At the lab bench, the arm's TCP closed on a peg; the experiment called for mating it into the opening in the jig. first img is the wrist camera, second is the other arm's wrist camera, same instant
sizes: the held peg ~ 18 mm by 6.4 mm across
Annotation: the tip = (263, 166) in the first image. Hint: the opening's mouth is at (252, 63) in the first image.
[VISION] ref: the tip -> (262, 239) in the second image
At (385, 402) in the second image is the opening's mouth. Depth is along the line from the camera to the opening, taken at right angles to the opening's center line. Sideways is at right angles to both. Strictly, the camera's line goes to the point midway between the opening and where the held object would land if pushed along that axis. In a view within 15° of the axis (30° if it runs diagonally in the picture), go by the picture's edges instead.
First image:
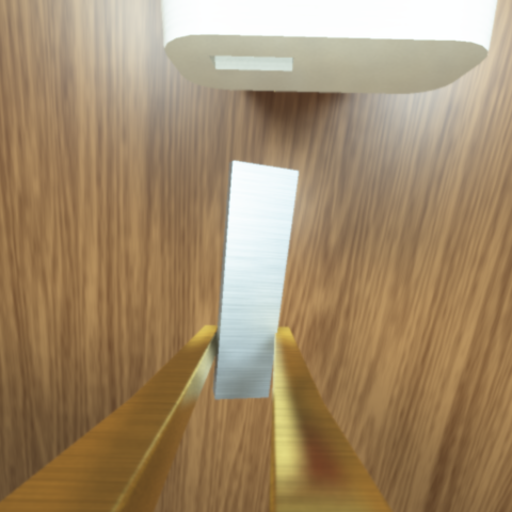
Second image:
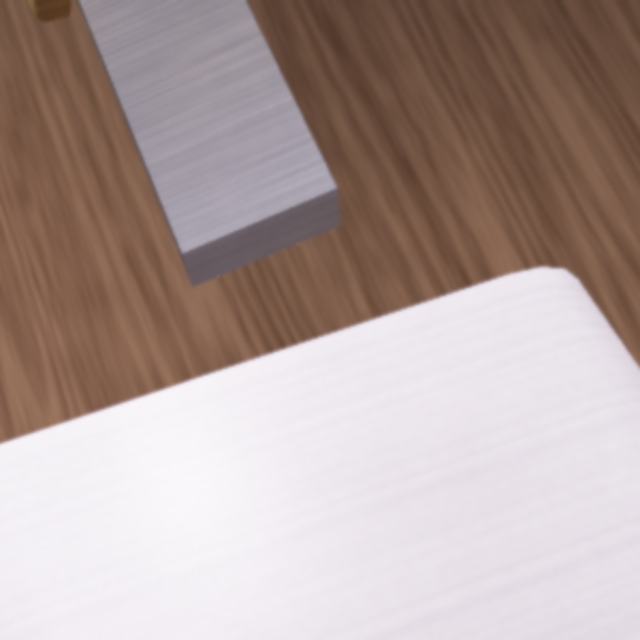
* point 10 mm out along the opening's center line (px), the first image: (252, 108)
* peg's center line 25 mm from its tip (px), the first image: (254, 257)
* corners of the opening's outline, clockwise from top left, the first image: (209, 55), (293, 57), (292, 70), (215, 69)
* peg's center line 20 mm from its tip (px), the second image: (206, 113)
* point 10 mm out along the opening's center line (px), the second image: (343, 330)
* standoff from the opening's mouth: 24 mm
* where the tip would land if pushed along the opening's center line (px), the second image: (360, 408)
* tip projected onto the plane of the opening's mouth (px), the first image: (264, 63)

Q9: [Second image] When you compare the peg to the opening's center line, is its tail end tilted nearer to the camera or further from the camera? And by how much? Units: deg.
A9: 4 degrees further

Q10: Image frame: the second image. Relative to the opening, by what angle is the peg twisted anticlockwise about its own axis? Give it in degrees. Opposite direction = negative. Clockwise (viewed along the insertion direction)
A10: -16

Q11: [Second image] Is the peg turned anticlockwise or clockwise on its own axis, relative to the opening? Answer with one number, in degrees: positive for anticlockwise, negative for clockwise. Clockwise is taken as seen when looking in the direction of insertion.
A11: -16

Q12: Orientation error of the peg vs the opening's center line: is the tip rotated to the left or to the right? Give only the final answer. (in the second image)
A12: left

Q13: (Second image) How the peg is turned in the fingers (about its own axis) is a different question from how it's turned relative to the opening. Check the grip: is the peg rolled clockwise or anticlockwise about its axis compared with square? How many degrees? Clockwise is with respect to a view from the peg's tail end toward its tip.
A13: 16 degrees clockwise

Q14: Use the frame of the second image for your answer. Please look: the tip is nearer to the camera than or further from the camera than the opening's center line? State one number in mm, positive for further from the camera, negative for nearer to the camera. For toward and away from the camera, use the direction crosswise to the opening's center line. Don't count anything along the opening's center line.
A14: -2

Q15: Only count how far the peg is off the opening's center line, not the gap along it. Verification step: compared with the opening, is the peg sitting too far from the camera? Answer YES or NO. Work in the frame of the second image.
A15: NO
